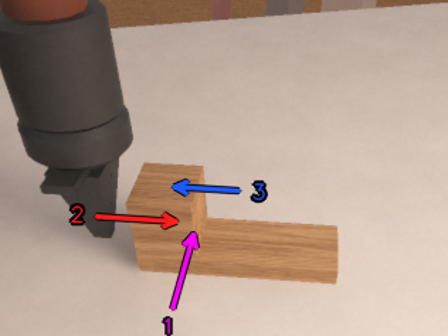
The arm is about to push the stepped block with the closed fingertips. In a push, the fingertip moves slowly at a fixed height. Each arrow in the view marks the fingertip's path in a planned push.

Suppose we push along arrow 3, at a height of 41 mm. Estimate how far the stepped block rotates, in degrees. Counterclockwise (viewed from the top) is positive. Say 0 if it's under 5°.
17
